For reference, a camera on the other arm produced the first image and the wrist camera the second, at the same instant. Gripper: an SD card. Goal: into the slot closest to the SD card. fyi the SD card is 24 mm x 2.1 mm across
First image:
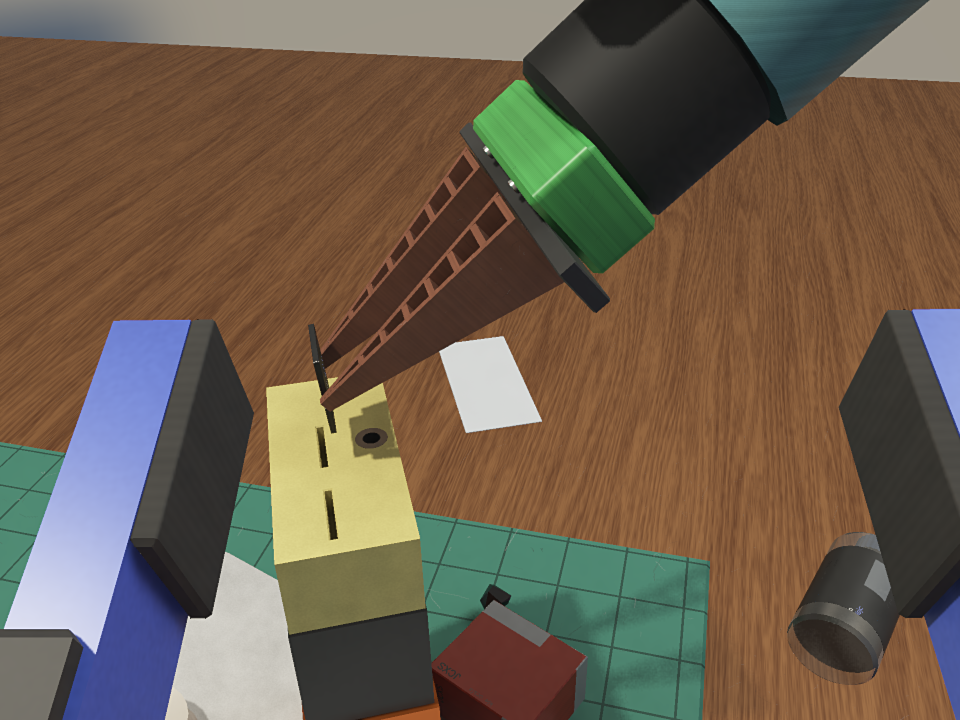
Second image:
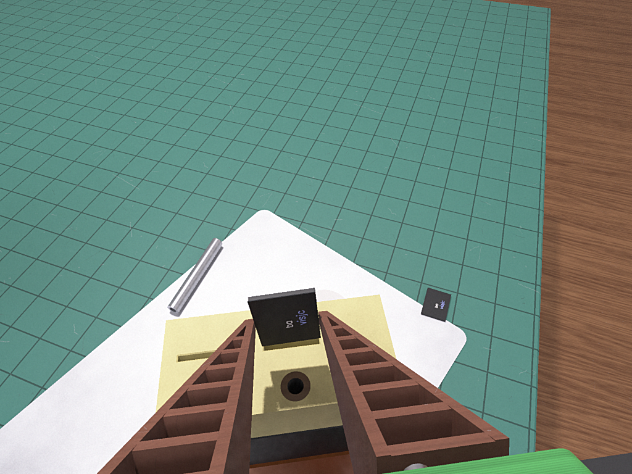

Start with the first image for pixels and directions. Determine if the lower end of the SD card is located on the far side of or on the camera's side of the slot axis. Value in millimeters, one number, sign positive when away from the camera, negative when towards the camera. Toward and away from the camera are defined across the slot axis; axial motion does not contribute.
0.4
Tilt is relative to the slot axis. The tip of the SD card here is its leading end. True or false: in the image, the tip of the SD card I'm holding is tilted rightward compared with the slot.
True
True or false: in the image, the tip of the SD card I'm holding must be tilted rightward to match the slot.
False
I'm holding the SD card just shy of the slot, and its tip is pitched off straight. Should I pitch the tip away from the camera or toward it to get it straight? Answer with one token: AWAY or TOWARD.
TOWARD
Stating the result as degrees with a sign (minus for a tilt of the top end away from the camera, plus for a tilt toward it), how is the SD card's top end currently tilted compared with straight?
+2°
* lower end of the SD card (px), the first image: [330, 412]
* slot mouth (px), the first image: [322, 445]
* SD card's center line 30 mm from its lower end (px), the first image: [314, 347]
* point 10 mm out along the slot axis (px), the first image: [319, 424]
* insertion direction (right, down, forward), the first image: [0.02, 0.84, 0.55]
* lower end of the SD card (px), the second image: [291, 340]
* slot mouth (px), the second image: [291, 344]
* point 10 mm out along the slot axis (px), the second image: [290, 334]
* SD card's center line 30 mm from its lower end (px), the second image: [281, 297]
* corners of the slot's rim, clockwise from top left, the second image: [263, 344], [318, 337], [319, 343], [263, 350]
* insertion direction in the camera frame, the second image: [0.02, 0.63, 0.78]
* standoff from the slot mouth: 14.2 mm
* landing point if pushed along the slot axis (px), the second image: [293, 354]
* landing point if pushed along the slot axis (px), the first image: [335, 443]
